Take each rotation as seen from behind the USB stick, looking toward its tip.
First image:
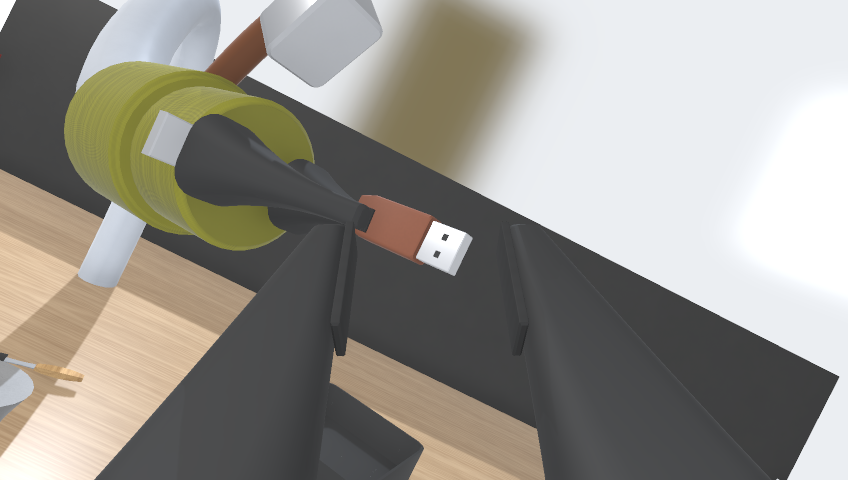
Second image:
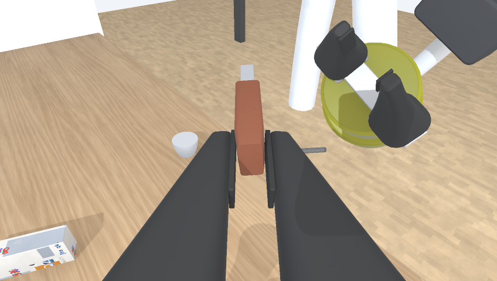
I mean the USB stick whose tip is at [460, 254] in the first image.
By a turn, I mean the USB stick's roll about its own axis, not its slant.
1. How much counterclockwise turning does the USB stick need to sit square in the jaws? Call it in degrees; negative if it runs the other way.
-4
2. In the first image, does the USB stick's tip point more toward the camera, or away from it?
Toward
